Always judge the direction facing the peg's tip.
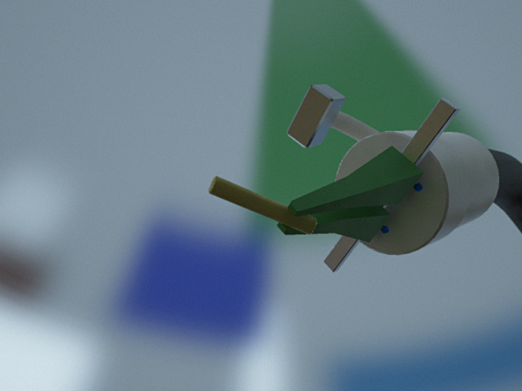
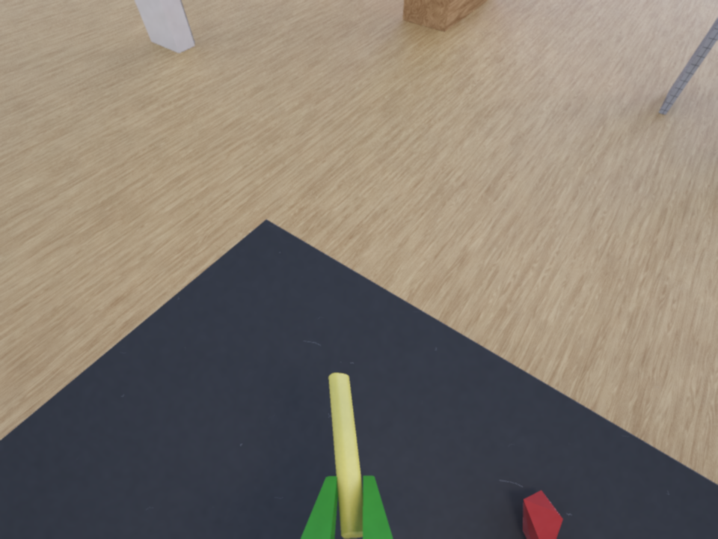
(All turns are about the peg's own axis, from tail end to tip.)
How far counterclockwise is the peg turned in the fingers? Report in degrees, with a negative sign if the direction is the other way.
29
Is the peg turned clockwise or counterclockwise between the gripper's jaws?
counterclockwise
